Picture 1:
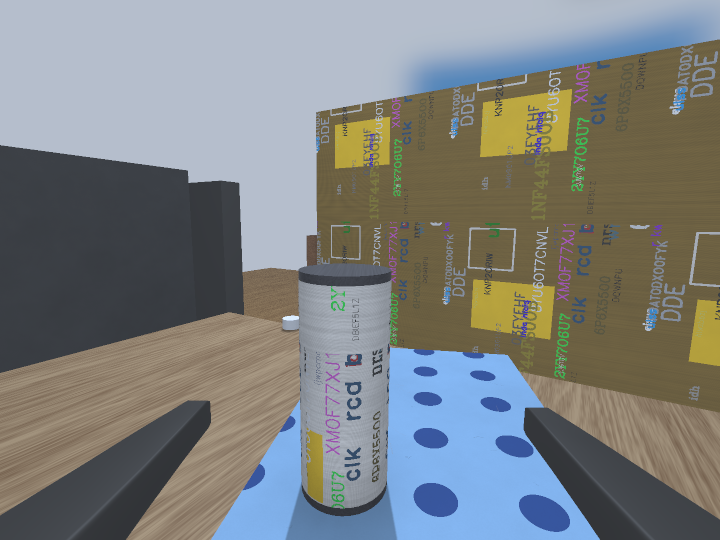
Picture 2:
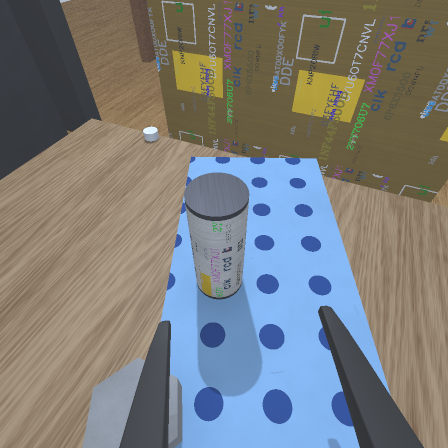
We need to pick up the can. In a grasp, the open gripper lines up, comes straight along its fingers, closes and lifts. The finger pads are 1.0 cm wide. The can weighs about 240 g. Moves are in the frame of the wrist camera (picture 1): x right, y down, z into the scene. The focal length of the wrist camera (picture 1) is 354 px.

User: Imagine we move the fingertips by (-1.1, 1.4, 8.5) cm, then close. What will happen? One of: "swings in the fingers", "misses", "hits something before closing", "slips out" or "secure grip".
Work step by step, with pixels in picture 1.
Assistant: Open fingertips: (254, 377) and (436, 380)
Their height above the table: 7.1 cm
Way in: clear.
The fingers overlap it by 2.0 cm from their tips.
Width at the pads: 5.0 cm
Once gripped, the pads press on it about 15° from head-on.
Weight: about 240 g
Center of mass: (344, 379)
The pads can hold that.
Answer: secure grip

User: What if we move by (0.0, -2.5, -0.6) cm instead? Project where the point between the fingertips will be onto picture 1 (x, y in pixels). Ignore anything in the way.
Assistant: (366, 346)

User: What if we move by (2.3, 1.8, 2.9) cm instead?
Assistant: (420, 430)

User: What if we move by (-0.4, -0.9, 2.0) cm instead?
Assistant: (353, 372)

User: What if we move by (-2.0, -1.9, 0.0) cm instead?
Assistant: (306, 359)

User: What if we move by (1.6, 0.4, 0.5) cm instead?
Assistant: (410, 420)

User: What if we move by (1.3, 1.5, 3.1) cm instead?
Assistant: (395, 421)

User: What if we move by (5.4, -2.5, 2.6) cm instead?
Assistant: (495, 328)

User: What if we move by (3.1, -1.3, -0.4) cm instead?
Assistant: (459, 379)
